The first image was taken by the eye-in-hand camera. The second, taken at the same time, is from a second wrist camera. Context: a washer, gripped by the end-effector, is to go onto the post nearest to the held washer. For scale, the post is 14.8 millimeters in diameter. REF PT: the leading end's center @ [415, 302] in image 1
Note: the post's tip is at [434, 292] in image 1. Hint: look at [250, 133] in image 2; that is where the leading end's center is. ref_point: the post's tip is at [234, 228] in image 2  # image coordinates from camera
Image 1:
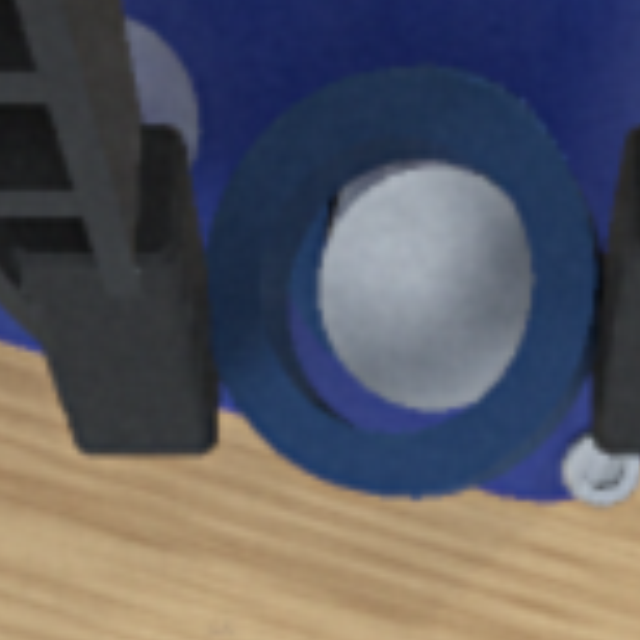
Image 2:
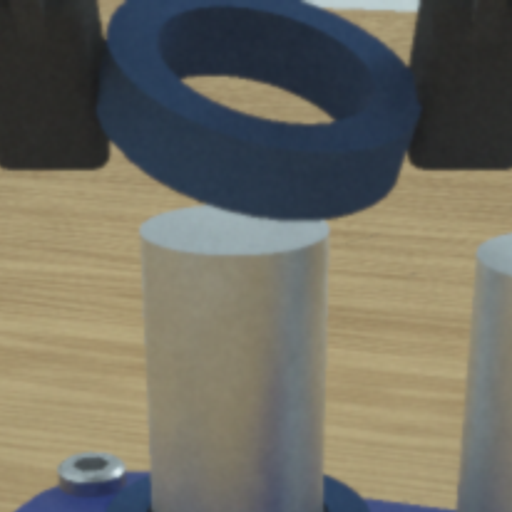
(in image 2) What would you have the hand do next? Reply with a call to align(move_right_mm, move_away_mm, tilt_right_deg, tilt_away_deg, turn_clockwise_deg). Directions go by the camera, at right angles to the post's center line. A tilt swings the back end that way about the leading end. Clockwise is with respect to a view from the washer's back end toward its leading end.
align(-1.3, 0.6, -12, 18, 0)

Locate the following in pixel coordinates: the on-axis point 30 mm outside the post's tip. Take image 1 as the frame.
[443, 394]

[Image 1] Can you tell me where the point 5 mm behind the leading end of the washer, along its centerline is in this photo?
[396, 289]

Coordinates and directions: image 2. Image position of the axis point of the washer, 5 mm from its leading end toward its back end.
[265, 71]

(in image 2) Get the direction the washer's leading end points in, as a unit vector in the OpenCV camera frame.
[-0.22, 0.65, 0.72]

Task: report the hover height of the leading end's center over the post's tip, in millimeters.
7.3 mm

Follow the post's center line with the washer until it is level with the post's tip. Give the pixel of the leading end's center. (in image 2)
[250, 230]

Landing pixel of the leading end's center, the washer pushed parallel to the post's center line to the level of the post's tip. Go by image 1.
[414, 283]

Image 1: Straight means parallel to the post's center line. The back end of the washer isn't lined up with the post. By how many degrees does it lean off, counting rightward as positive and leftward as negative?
-13°
